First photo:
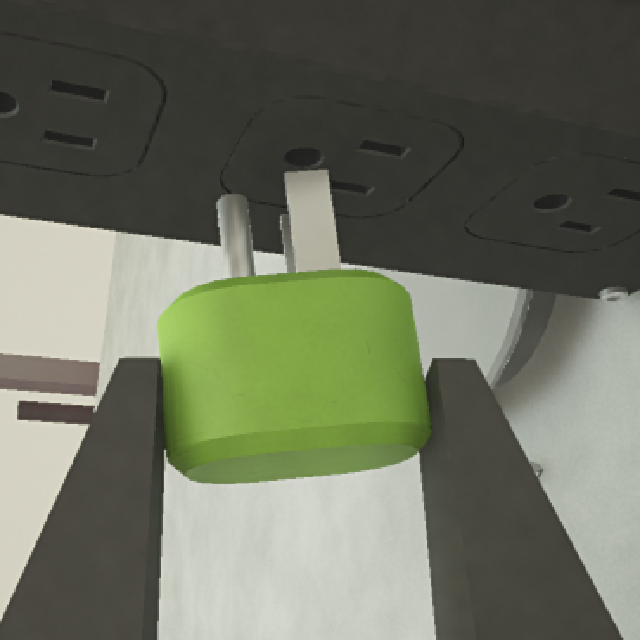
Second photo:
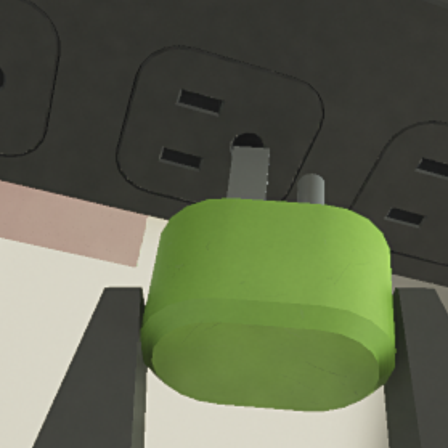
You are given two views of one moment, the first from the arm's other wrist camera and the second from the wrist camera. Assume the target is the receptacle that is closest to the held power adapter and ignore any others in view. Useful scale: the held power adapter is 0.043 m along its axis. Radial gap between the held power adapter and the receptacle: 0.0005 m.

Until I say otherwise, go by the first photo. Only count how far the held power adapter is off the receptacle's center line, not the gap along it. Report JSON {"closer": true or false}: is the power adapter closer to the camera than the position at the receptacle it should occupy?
{"closer": true}
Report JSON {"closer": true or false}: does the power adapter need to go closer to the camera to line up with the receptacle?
{"closer": false}
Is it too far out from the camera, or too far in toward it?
Too far in toward the camera, 4.3 mm.
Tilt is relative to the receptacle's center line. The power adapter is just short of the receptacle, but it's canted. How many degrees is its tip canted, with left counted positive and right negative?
+6°
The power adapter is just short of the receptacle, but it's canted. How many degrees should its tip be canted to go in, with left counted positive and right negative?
-6°
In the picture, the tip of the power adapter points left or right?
left
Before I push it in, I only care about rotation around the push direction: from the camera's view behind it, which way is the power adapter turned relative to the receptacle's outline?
Counterclockwise
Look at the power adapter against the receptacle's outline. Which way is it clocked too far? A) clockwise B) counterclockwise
B
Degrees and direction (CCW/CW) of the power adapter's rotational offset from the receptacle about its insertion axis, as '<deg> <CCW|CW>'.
17 CCW
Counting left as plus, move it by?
-10.8 mm
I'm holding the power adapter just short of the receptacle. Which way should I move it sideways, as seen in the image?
Right.
